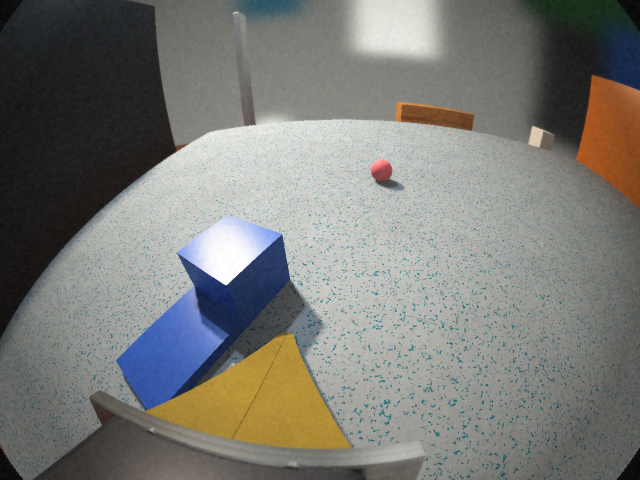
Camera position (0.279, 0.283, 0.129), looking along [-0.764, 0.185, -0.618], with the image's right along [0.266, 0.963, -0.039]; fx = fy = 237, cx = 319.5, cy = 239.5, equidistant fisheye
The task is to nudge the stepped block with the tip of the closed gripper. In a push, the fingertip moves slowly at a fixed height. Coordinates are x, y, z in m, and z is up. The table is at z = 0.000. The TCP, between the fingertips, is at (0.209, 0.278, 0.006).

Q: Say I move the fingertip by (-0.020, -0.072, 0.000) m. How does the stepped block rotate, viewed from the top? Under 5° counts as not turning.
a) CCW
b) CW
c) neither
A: b

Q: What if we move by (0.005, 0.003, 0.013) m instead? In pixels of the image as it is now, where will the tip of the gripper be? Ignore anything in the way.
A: (292, 332)

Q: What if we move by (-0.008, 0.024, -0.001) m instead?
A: (323, 316)
